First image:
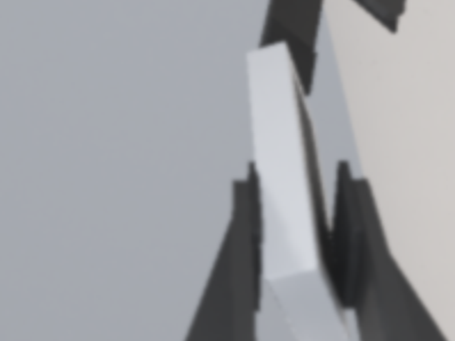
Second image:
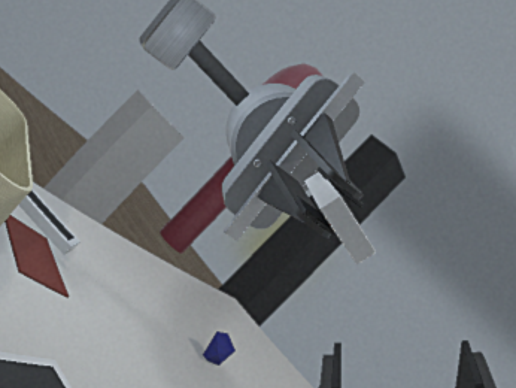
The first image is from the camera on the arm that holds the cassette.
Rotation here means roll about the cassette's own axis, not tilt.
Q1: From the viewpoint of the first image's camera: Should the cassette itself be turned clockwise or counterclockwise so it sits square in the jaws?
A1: Clockwise

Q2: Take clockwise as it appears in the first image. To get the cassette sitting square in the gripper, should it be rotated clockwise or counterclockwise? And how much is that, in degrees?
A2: 19° clockwise

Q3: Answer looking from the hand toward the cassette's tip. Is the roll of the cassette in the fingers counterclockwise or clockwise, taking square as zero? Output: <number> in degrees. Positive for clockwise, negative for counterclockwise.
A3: -19

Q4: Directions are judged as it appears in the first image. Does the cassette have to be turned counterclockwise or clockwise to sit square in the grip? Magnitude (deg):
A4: 19° clockwise
